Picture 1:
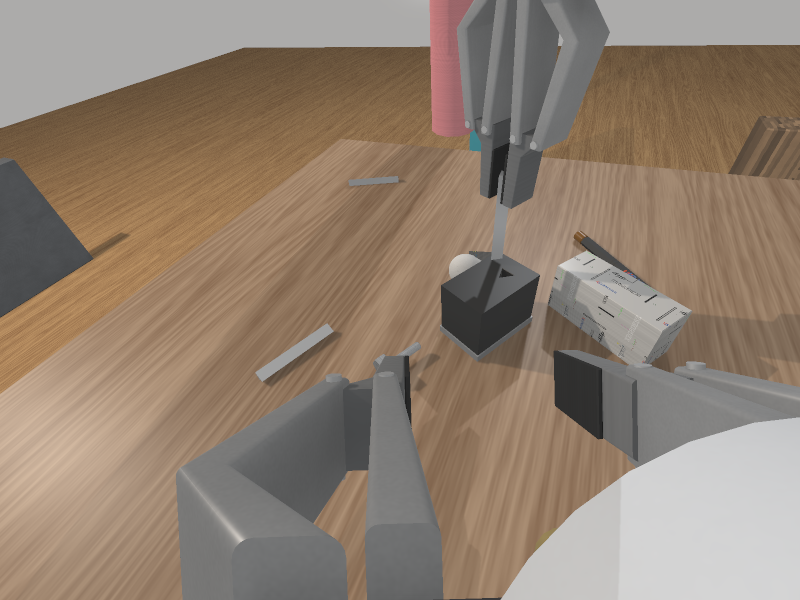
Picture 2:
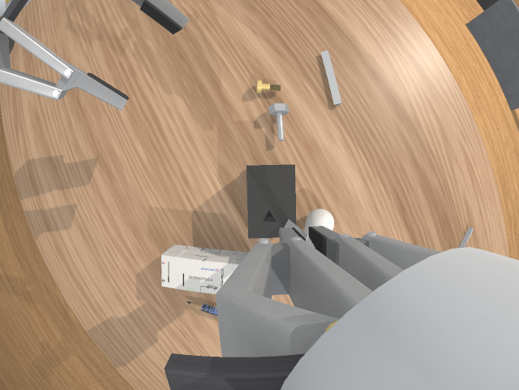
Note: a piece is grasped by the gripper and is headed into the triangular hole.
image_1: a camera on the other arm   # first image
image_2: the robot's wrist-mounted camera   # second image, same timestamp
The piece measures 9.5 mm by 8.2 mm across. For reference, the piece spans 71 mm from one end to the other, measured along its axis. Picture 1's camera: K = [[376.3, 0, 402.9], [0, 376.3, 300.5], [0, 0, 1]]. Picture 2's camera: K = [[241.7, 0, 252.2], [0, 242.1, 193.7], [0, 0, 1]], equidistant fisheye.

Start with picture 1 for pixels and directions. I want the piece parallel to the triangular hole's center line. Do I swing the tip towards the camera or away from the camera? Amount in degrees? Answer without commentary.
0°
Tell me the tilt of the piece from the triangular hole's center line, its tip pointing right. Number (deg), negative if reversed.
0
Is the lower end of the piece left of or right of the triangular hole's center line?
left
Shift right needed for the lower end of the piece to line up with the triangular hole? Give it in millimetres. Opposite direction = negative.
9.2
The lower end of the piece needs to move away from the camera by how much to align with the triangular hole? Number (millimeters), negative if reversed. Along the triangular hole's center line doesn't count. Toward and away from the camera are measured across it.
-15.5
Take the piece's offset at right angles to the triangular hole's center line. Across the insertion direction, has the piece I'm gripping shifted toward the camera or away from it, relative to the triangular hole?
It has shifted away from the camera.
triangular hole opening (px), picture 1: (505, 273)
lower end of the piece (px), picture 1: (495, 257)
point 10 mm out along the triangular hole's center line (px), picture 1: (506, 263)
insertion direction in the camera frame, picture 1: [0.08, 0.72, 0.69]
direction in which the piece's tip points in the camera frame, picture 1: [0.08, 0.73, 0.68]
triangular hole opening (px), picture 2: (269, 217)
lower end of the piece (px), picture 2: (288, 225)
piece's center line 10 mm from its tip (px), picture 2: (290, 227)
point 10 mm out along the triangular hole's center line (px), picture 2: (270, 219)
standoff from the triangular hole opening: 3.3 mm
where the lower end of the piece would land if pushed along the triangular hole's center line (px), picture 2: (288, 224)
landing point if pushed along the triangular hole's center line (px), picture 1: (495, 260)
